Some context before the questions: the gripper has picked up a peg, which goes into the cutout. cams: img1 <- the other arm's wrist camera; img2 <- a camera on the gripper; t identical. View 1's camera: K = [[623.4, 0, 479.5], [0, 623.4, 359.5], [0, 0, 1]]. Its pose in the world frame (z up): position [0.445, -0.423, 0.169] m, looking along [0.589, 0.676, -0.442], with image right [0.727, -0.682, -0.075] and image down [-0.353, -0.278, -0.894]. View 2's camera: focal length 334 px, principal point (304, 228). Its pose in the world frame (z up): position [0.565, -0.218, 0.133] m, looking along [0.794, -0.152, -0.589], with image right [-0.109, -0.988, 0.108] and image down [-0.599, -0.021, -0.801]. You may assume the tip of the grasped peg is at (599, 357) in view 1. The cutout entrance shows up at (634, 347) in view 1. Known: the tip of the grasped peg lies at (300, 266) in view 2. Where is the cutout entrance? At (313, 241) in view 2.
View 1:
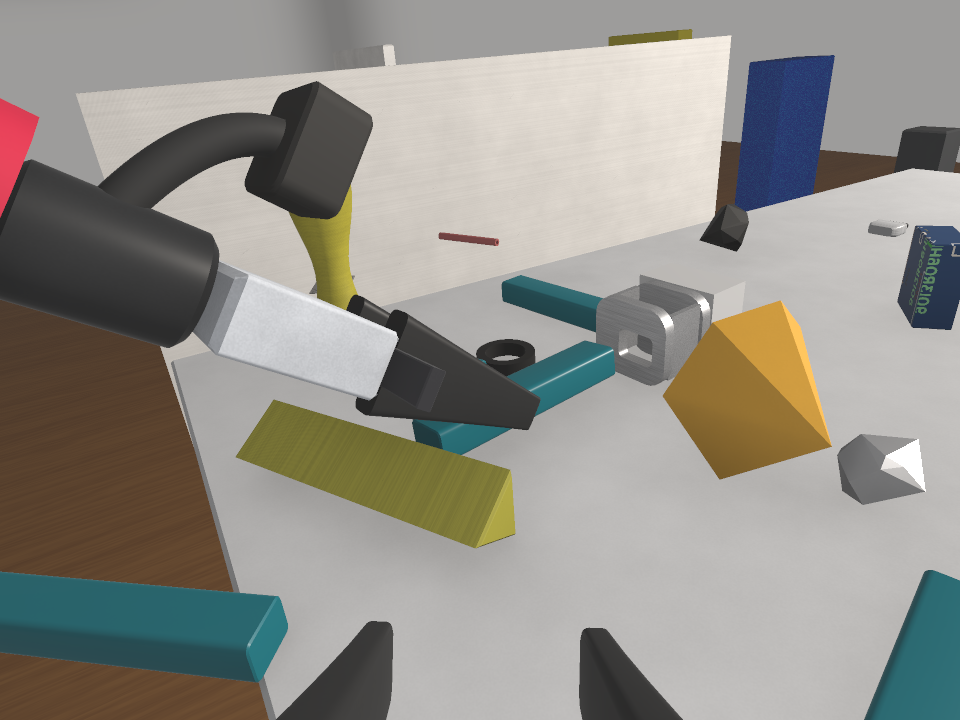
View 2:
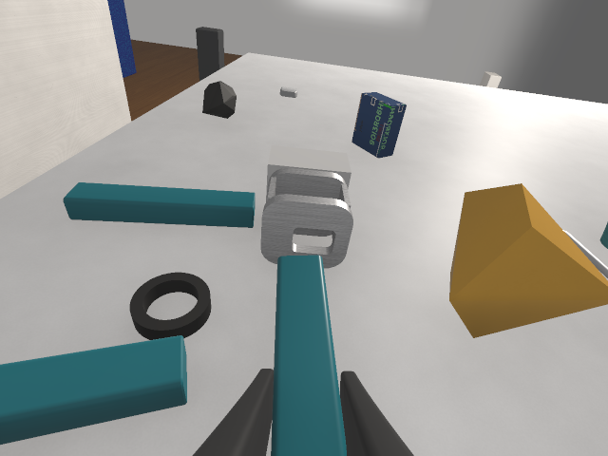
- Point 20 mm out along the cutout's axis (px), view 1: (609, 359)
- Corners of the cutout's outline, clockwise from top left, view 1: (619, 327), (652, 339), (651, 369), (618, 355)
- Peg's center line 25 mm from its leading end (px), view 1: (566, 373)
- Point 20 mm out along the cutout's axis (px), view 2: (314, 266)
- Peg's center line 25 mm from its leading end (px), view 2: (301, 306)
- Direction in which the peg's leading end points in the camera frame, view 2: [-0.04, -0.60, 0.80]
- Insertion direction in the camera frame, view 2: [0.00, -0.59, 0.81]
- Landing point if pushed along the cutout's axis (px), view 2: (300, 241)
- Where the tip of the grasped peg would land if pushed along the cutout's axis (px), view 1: (625, 345)

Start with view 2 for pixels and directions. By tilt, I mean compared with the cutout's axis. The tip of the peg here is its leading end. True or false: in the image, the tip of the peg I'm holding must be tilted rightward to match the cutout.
True

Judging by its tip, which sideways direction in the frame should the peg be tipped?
Right

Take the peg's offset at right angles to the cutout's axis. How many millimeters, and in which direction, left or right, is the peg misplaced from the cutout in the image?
7 mm, left

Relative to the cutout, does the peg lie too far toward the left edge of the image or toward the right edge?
It lies too far toward the left edge.

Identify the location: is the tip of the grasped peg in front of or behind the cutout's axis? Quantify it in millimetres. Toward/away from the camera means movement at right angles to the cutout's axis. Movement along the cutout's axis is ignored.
0 mm

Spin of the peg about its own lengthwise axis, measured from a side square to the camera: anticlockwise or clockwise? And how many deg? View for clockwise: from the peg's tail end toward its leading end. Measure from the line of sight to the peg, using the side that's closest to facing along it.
2° clockwise

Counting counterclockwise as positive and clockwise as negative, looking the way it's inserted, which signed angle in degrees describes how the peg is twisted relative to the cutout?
6°

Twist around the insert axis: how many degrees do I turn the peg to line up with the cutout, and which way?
6°, clockwise

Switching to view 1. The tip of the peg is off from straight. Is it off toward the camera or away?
away

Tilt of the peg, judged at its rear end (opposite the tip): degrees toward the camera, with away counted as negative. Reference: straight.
2°

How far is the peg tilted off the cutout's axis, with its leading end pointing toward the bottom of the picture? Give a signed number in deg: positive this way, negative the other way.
-2

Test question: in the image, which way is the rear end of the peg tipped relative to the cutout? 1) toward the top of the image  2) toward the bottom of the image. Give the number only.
2
